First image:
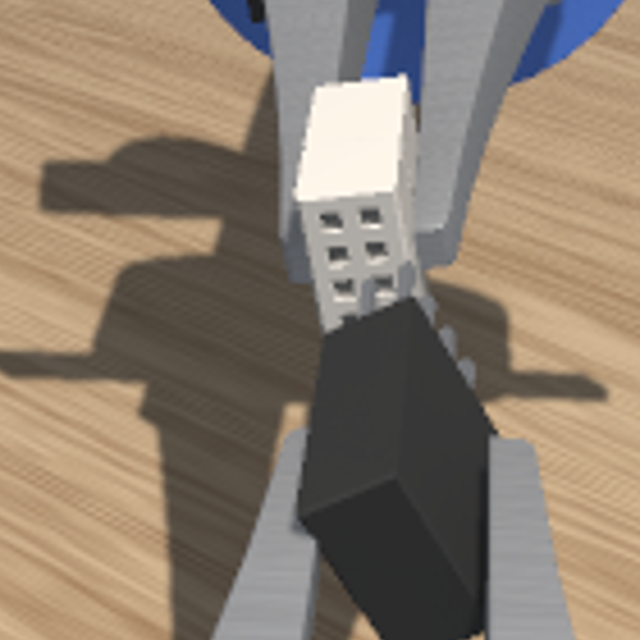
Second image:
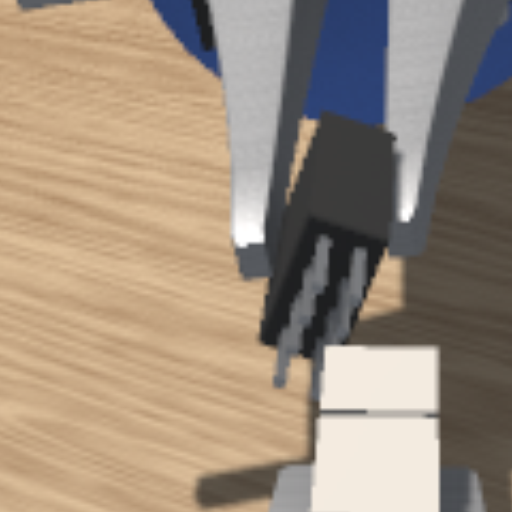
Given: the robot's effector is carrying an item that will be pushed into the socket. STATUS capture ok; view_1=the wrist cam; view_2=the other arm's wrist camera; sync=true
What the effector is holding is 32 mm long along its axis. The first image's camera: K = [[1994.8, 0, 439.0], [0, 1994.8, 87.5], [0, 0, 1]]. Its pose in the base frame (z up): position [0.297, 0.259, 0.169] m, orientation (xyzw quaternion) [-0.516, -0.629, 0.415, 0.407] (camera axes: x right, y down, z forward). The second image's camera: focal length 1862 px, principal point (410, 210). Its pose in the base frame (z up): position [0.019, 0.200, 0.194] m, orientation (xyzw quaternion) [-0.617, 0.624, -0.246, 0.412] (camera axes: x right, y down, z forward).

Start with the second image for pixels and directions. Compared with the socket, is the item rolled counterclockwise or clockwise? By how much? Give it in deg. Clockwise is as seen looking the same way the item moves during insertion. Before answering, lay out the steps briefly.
Across its tip, its midline runs from (292, 334) to (341, 350)
Matched to the socket, that would run from (291, 342) to (342, 343)
So it's rolled about 19° counterclockwise
Final answer: 19 degrees counterclockwise
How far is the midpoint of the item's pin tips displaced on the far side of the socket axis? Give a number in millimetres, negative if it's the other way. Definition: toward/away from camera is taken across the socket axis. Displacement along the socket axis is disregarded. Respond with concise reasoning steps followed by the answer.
The second image: tip at (317, 342), socket at (380, 426)
The first image: tip at (418, 324), socket at (359, 271)
Let g be the gap along the axis, d the offset away from the second image's camera, and s the offset to the right in the second image
s ≈ -6.0 mm
In the second image it looks 7.2 mm out along the axis: 0.56 g - 0.83 d - 0.03 s = 7.2
In the first image it looks 3.8 mm out along the axis: 0.51 g + 0.81 d + 0.28 s = 3.8
Solving: g = 11.7 mm, d = -0.6 mm
Final answer: -0.6
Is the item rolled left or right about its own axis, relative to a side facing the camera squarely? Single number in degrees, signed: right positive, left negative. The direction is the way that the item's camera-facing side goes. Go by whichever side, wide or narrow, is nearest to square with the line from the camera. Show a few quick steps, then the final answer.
Across its tip, its midline runs from (292, 334) to (341, 350)
Square to the camera, that would run from (291, 339) to (342, 345)
So it's rolled about 13° right
Final answer: 13
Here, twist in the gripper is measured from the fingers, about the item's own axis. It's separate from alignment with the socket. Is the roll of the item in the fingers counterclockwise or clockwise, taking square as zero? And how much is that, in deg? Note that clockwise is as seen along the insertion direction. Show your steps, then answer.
Across its tip, its midline runs from (292, 334) to (341, 350)
Square in the fingers, that would run from (292, 346) to (342, 339)
So it's rolled about 30° counterclockwise
Final answer: 30 degrees counterclockwise
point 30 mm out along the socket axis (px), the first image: (334, 472)
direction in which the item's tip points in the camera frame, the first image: [0.04, -0.42, 0.90]
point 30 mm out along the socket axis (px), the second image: (387, 255)
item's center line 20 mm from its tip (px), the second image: (329, 237)
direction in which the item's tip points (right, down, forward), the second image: [-0.02, 0.46, -0.89]
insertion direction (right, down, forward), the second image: [-0.01, 0.46, -0.89]
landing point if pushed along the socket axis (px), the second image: (309, 415)
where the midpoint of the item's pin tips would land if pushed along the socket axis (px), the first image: (423, 254)
